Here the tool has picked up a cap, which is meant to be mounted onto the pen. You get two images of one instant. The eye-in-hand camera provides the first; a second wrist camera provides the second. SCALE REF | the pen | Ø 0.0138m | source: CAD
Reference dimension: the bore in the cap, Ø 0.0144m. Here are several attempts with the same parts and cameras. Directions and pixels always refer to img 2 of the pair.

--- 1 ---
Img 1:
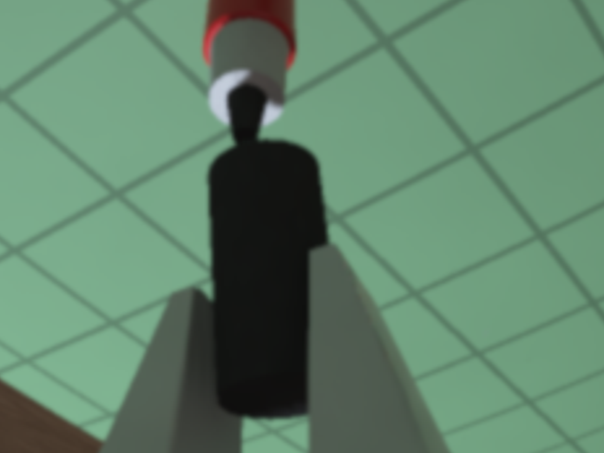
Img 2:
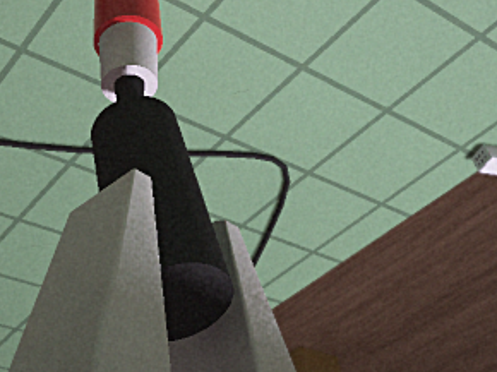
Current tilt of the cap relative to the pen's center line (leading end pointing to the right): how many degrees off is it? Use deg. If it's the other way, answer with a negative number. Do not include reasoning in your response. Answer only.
-8
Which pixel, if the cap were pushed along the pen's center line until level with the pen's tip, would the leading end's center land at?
(133, 106)

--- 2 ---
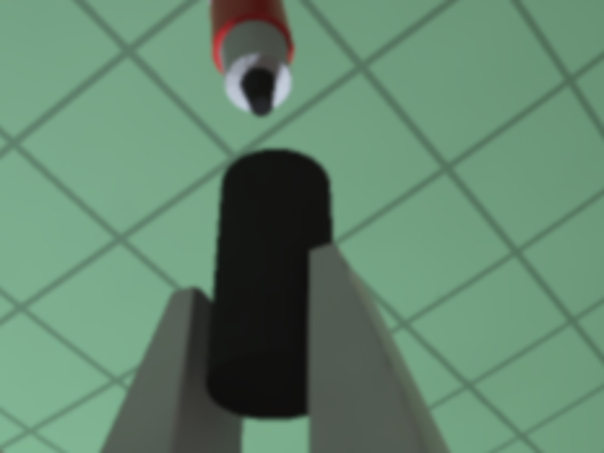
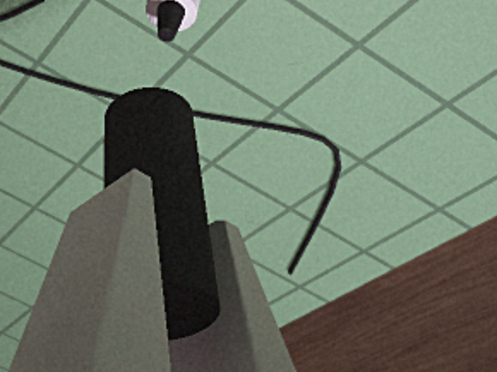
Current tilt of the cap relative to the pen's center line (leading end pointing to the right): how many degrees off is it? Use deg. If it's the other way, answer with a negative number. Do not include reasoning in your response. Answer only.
-12
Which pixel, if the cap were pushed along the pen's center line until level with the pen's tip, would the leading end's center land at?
(165, 34)

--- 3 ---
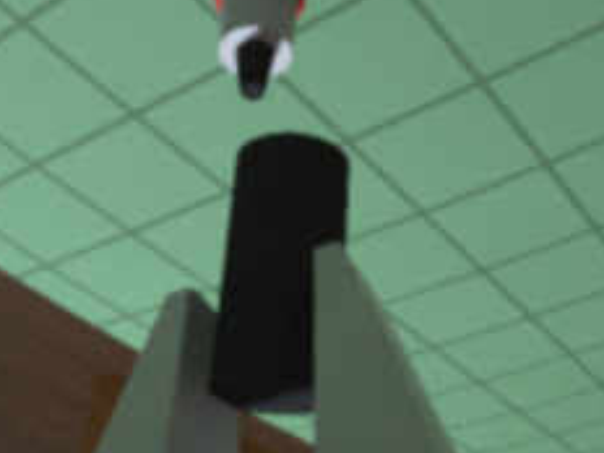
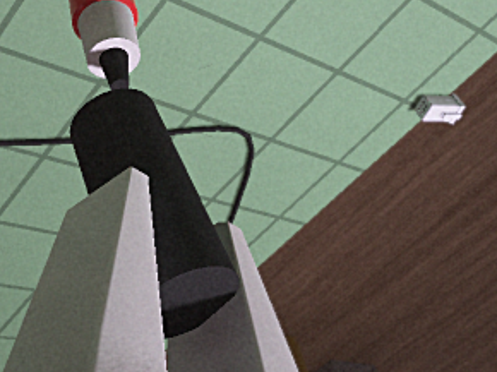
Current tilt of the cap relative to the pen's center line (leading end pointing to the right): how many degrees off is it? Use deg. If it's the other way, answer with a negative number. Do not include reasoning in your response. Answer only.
-8
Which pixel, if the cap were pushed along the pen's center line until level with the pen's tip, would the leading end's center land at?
(102, 67)

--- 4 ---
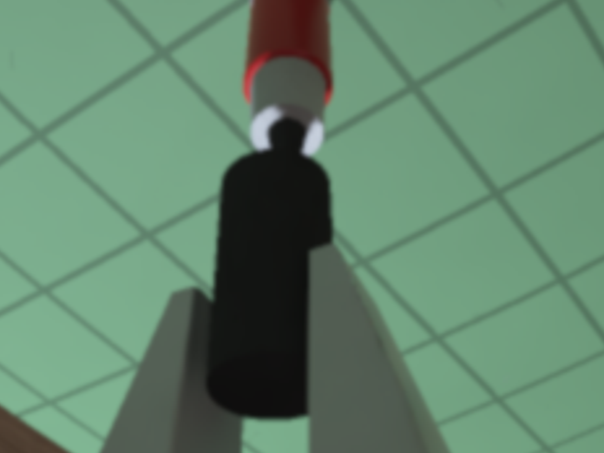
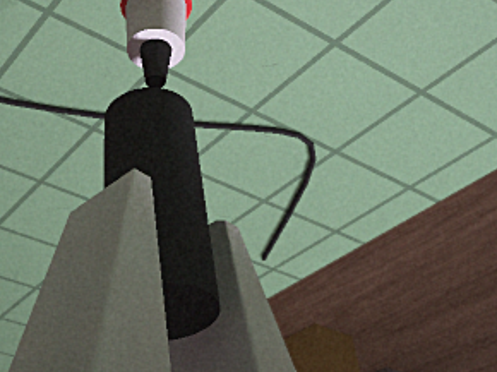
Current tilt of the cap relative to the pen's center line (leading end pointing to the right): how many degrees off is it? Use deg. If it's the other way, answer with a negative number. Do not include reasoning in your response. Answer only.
-4
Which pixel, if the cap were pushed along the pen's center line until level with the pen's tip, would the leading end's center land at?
(149, 88)
